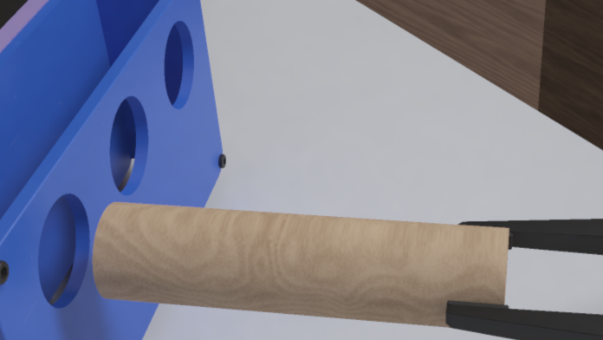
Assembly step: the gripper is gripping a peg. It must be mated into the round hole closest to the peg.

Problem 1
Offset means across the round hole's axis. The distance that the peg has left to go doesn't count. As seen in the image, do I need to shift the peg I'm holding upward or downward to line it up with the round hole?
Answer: downward
